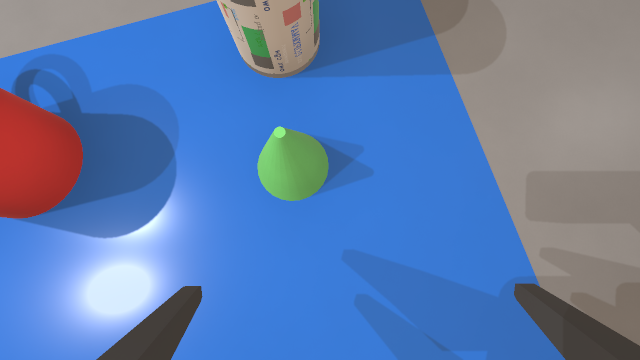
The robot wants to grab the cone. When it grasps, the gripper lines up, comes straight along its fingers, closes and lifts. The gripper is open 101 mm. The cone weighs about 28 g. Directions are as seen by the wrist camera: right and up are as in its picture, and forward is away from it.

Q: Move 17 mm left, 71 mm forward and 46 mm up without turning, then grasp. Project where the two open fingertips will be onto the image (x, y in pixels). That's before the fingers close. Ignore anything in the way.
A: [217, 161] and [405, 159]

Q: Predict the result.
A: It's held firmly, and lifts cleanly.
